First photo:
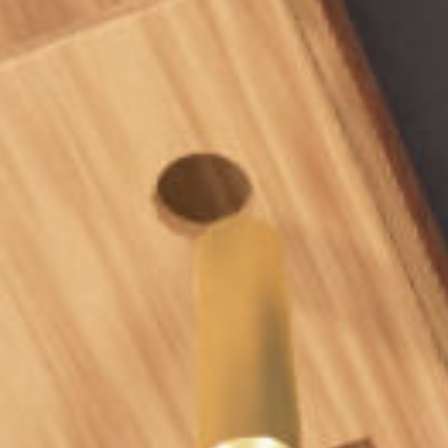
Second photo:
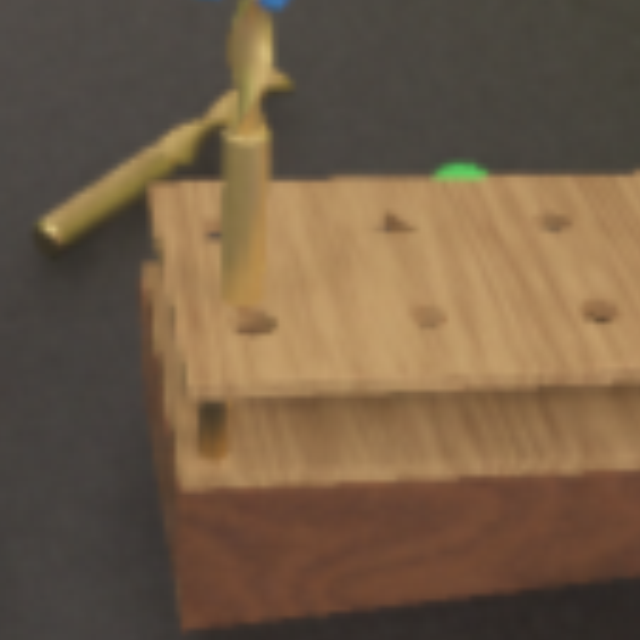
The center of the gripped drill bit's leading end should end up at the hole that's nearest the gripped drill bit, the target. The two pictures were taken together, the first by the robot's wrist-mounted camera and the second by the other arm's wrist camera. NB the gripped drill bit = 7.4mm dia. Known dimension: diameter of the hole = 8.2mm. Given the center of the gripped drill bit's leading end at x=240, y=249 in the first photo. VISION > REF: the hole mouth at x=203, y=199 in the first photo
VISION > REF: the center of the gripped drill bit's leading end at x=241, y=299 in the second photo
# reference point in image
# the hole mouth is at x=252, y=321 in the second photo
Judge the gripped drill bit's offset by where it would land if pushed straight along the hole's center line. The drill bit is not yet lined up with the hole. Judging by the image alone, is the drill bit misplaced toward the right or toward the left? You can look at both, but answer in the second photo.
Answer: Toward the left

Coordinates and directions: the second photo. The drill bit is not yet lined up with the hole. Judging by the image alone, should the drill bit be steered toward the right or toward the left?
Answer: Toward the right

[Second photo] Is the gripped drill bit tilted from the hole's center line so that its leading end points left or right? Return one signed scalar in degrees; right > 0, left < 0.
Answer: 1

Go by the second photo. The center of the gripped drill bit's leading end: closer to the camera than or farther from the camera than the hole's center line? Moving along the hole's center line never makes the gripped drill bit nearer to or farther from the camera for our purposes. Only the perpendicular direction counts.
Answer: Farther

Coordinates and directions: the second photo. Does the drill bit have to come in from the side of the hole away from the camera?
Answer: Yes

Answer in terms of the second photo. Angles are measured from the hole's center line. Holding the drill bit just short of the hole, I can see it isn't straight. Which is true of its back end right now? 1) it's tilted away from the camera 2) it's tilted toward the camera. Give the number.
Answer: 1

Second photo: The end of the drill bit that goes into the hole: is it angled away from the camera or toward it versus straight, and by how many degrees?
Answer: Toward the camera, 2°
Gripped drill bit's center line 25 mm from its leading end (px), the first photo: x=249, y=434
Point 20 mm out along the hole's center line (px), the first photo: x=198, y=330
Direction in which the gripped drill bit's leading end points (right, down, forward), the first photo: [-0.04, -0.40, 0.91]
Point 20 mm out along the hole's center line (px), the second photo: x=259, y=215
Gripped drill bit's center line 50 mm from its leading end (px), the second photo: x=250, y=19
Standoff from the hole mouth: 1.4 mm
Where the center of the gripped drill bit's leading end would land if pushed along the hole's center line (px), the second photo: x=241, y=306
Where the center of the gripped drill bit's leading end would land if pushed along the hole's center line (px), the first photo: x=240, y=241
